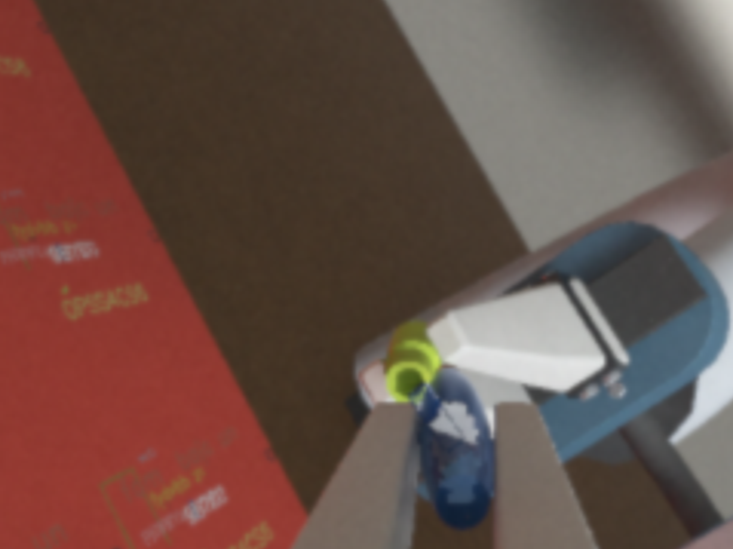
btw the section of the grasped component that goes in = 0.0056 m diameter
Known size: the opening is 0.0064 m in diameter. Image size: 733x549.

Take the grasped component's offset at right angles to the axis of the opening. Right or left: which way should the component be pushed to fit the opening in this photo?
It should be pushed to the left.
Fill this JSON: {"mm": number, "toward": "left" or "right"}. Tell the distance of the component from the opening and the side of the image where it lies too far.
{"mm": 7.6, "toward": "right"}
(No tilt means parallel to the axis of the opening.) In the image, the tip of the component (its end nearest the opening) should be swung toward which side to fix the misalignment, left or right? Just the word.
right
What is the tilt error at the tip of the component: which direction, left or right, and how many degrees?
Left, 2.4°
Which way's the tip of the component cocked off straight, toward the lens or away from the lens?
Away
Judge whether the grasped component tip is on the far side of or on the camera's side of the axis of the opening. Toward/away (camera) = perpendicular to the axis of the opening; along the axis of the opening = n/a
Camera's side
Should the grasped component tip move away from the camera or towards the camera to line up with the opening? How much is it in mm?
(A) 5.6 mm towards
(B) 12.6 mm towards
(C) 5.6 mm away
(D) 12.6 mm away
C
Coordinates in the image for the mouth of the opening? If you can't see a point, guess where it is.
(408, 383)
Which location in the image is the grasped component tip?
(447, 377)
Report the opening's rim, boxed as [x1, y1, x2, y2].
[393, 368, 424, 397]
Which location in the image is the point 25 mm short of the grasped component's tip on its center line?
(451, 408)
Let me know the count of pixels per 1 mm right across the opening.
4.8
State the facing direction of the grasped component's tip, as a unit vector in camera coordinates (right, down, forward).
[-0.04, 0.00, 1.00]
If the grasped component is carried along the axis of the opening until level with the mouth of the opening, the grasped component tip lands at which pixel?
(449, 364)
